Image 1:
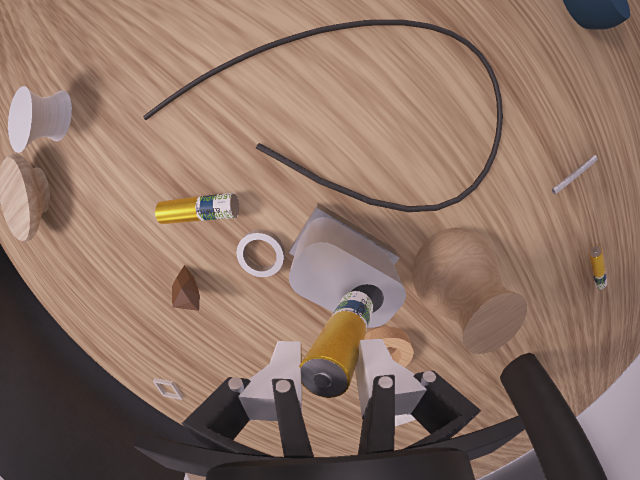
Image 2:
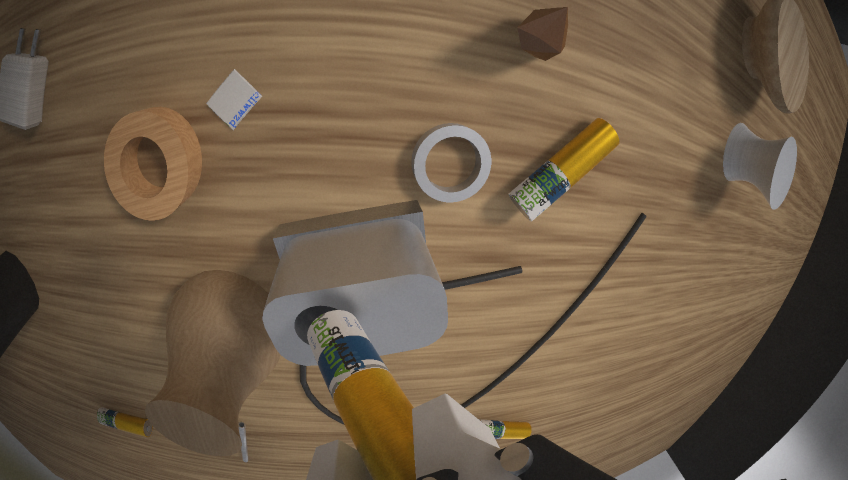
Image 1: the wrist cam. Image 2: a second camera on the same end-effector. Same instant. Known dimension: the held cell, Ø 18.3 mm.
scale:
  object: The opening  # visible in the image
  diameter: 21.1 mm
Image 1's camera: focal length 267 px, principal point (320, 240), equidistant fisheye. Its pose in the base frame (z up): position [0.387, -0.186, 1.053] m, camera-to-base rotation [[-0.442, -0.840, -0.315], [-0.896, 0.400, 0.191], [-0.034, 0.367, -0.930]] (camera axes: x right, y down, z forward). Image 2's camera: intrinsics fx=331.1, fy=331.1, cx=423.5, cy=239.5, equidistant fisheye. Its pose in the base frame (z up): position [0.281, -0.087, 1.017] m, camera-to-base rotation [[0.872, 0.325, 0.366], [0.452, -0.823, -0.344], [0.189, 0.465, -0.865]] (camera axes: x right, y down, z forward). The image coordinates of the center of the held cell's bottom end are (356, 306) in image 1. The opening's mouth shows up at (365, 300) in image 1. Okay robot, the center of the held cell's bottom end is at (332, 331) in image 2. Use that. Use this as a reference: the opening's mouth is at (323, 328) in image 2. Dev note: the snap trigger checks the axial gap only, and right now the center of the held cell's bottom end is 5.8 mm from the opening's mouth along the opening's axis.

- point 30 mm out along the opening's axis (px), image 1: (372, 335)
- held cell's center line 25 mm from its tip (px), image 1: (347, 326)
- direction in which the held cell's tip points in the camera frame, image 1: [0.29, -0.15, 0.94]
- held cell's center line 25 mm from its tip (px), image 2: (360, 385)
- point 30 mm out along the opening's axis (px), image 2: (319, 396)
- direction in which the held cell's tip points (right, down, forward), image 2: [-0.51, -0.42, 0.75]
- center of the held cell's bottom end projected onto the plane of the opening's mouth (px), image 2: (333, 319)
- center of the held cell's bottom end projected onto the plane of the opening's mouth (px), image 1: (355, 300)
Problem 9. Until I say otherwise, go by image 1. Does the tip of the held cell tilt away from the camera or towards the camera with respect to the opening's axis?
away
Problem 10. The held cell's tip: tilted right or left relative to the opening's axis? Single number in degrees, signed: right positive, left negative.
12
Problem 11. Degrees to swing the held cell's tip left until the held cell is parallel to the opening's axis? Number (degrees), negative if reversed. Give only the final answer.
12
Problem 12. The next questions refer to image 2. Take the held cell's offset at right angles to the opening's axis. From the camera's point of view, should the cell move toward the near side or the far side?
Toward the far side.
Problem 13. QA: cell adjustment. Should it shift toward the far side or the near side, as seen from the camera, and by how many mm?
Far side, 4.5 mm
